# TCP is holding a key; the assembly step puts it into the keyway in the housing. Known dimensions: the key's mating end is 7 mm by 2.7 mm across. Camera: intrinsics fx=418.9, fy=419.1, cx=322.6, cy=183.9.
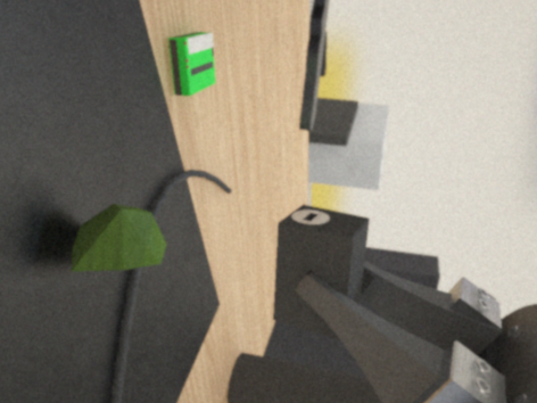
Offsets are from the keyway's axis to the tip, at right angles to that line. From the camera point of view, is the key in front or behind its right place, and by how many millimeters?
In front, 36 mm

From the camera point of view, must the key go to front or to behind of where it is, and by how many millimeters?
To behind, 36 mm

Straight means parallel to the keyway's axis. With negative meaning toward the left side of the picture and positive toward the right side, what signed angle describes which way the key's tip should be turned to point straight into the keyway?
+3°

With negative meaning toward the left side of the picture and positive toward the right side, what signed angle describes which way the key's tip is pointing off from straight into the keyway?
-3°

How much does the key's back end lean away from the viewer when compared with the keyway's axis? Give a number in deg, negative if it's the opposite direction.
+3

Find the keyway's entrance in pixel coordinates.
[310, 217]

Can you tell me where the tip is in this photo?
[305, 129]

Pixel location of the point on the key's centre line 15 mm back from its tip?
[313, 62]

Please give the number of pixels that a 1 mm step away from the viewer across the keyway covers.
1.1

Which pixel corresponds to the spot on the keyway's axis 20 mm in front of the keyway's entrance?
[315, 159]

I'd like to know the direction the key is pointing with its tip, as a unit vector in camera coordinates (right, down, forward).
[-0.13, 0.96, 0.25]

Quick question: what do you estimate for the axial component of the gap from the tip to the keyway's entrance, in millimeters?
36

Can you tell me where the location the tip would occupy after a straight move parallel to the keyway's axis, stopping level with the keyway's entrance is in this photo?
[296, 268]
